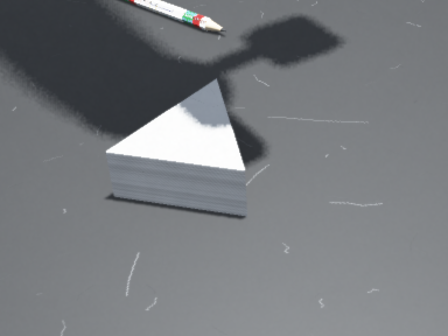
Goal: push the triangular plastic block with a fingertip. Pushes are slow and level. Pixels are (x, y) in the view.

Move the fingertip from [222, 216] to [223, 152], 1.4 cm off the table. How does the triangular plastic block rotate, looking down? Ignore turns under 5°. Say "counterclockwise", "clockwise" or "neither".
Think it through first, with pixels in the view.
In the view, it goes mostly up.
The center of mass is at [191, 153].
The push's line passes right of the center of mass.
Pushing up, right of the center of mass, turns it counterclockwise.
Answer: counterclockwise
